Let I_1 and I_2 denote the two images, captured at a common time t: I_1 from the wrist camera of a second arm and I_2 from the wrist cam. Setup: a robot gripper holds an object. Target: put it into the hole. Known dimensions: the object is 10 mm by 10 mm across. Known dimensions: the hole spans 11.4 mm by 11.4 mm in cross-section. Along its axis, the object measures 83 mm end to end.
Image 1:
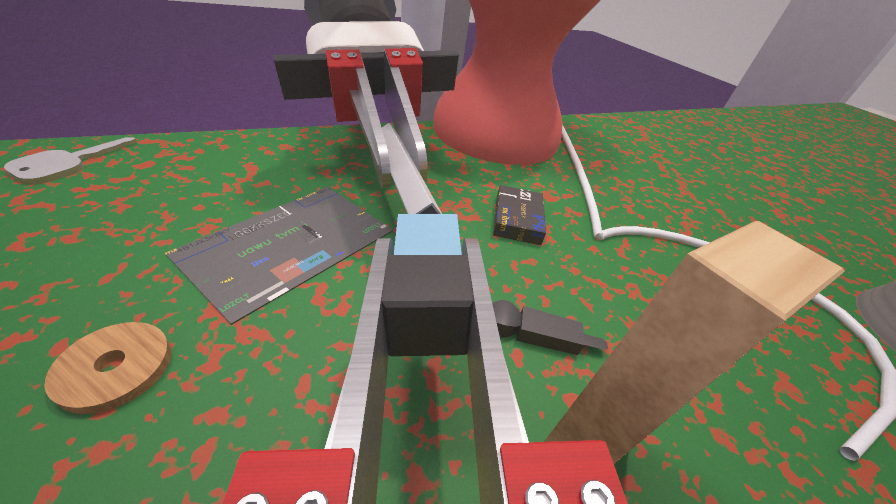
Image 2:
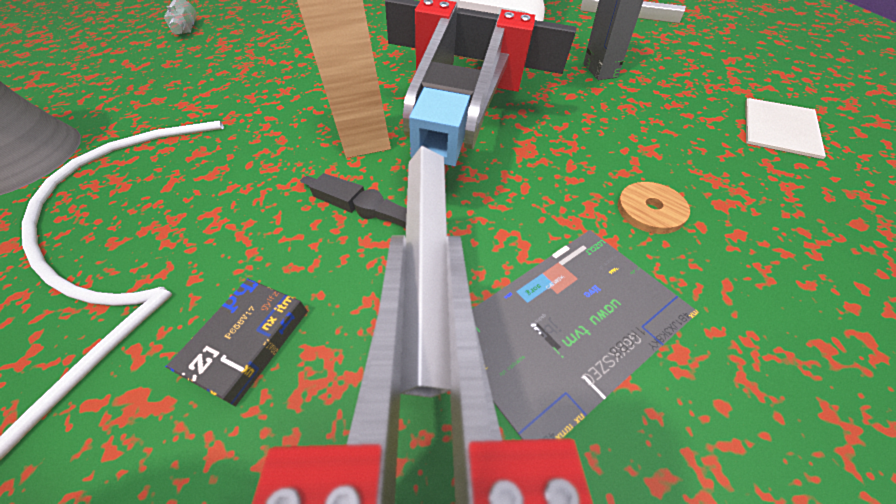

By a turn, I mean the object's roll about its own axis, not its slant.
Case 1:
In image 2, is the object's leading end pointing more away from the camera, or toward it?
Away
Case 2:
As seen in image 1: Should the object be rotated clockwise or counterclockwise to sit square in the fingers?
Clockwise
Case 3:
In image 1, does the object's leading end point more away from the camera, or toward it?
Toward
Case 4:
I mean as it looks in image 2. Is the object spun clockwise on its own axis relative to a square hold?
Yes
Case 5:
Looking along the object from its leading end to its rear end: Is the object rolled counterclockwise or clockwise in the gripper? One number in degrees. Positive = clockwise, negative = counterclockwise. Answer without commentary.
-32
